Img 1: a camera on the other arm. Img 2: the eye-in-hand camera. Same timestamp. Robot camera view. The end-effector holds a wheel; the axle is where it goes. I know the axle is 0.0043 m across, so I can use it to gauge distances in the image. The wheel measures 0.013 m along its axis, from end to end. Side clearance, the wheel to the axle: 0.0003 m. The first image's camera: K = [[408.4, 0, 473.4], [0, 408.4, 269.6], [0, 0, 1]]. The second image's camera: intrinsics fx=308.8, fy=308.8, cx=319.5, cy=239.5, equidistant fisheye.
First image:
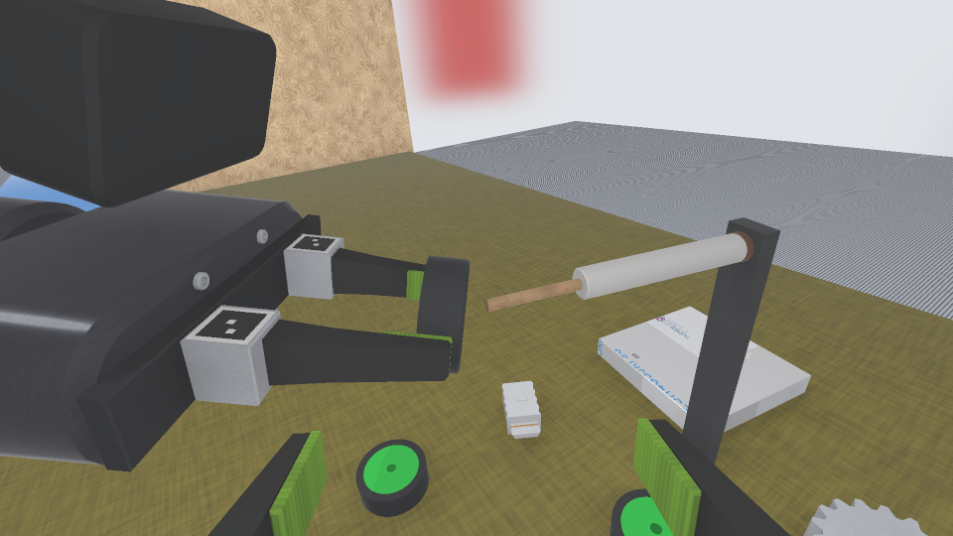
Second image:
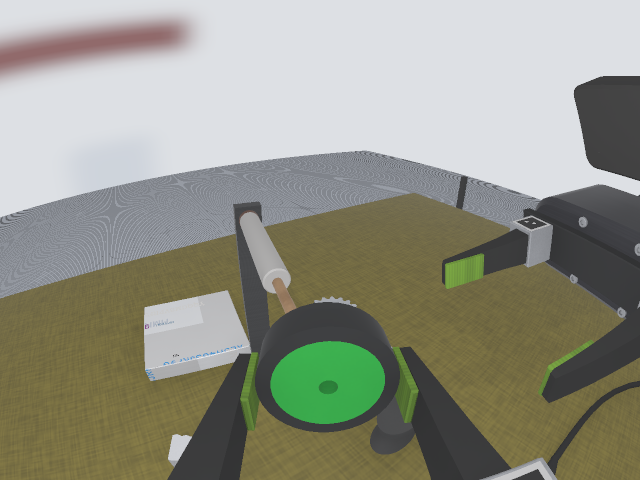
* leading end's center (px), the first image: (464, 315)
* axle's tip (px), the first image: (486, 305)
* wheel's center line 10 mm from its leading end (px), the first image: (434, 313)
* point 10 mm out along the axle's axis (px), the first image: (458, 312)
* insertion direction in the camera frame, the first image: [0.95, -0.20, 0.22]
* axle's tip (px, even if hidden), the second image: (305, 340)
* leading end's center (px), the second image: (325, 357)
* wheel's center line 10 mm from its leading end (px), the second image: (327, 379)
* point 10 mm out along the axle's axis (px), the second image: (317, 362)
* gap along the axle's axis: 8.7 mm
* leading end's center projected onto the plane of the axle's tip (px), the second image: (314, 338)
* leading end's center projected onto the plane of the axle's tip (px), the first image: (489, 310)

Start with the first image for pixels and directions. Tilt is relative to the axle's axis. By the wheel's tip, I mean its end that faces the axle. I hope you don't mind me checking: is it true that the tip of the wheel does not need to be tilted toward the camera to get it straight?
Yes

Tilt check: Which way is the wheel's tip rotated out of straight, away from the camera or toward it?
The tip is rotated 10.1° toward the camera.

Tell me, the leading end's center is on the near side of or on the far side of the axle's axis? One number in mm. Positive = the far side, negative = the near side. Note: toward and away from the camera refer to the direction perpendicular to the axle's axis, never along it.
-2.5

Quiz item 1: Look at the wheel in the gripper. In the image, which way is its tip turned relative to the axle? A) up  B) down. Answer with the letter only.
B

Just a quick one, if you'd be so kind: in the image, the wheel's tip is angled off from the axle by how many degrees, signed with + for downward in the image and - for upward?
+18.7°

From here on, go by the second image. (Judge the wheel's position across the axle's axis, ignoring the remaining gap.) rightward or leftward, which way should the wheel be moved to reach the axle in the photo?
leftward

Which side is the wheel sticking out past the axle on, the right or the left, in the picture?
right
